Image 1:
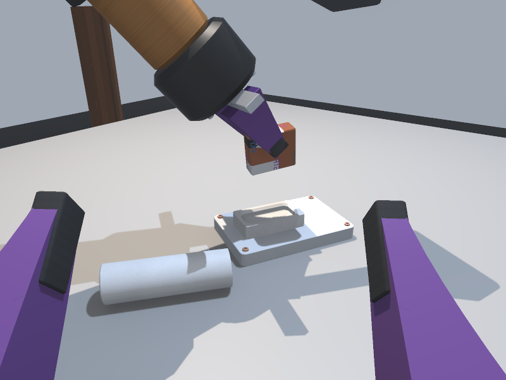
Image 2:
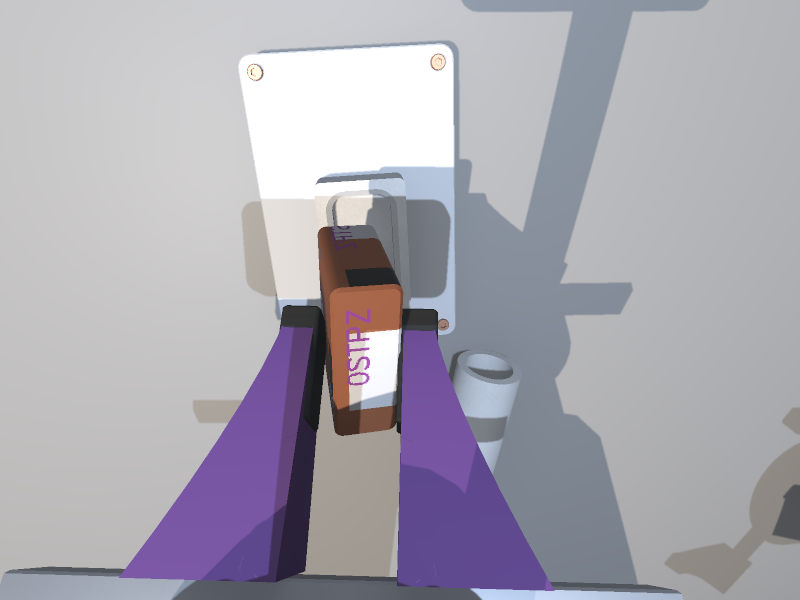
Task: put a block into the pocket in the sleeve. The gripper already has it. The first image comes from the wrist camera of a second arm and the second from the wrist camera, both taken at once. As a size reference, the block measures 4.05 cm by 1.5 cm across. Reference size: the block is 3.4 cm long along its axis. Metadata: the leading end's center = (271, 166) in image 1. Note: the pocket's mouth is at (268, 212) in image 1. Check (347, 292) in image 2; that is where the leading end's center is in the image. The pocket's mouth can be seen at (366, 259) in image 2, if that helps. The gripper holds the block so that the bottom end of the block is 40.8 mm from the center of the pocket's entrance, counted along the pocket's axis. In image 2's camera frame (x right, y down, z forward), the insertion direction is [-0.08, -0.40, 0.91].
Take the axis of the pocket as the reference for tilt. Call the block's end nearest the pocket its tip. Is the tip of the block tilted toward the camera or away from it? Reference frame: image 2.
toward

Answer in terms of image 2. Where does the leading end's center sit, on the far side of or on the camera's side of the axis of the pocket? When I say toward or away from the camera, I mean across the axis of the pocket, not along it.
Camera's side

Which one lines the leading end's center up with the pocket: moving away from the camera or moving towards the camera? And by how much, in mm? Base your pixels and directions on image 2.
4 mm away

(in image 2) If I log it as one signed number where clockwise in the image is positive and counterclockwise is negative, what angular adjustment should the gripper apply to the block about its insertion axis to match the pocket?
-5°

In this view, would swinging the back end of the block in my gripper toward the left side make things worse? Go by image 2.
No

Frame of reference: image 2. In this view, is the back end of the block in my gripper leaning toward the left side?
No

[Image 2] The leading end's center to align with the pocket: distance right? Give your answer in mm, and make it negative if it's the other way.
6

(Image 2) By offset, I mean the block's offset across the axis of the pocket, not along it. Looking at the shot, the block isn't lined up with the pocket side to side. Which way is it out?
Left

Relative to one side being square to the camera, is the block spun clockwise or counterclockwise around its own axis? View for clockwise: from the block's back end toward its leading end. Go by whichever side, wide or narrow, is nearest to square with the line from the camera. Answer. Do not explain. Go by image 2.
Clockwise
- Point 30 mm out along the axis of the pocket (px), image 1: (268, 181)
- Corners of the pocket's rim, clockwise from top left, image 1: (239, 212), (286, 203), (297, 212), (249, 223)
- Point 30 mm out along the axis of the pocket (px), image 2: (367, 291)
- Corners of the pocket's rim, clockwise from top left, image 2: (330, 198), (390, 194), (397, 314), (343, 319)
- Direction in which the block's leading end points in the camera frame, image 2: [-0.22, -0.50, 0.84]
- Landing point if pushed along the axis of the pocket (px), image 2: (350, 248)
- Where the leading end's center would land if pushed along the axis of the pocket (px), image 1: (270, 209)
